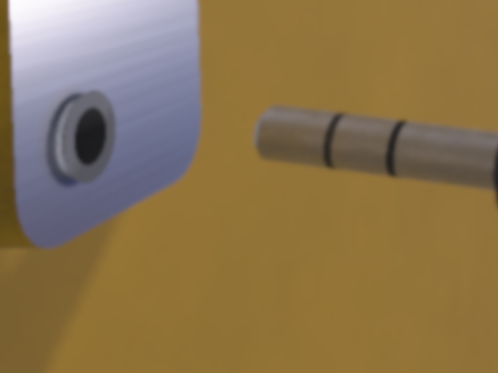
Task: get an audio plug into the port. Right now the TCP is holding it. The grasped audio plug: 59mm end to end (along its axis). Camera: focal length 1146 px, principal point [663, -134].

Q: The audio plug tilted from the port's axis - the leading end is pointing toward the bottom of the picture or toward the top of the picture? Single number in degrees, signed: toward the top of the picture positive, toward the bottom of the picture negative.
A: +7
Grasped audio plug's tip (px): [263, 131]
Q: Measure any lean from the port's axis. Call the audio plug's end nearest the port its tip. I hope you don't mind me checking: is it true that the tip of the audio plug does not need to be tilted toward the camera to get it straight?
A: No
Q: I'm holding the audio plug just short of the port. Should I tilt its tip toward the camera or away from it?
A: Toward the camera.
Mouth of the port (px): [90, 136]
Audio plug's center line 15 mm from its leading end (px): [384, 146]
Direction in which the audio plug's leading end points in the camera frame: [-0.98, -0.08, 0.16]
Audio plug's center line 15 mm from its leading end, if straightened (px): [388, 129]
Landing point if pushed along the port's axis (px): [98, 133]
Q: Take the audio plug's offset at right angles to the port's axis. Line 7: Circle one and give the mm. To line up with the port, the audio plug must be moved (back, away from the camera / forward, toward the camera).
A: Forward, toward the camera, 1.8 mm
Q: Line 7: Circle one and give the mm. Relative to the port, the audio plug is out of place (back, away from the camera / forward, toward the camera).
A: Back, away from the camera, 1.8 mm
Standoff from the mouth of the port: 0.0201 m
